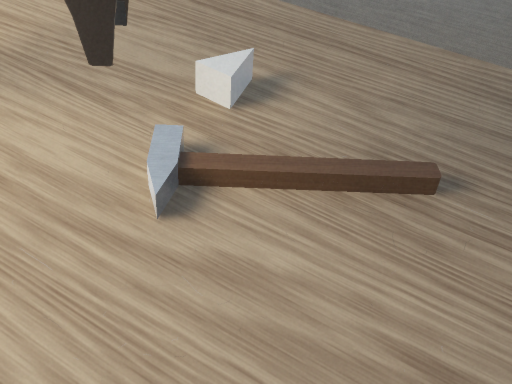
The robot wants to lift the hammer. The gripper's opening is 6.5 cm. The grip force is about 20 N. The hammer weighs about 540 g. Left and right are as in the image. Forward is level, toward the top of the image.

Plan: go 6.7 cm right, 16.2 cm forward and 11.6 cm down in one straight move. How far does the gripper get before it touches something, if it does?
About 18.2 cm
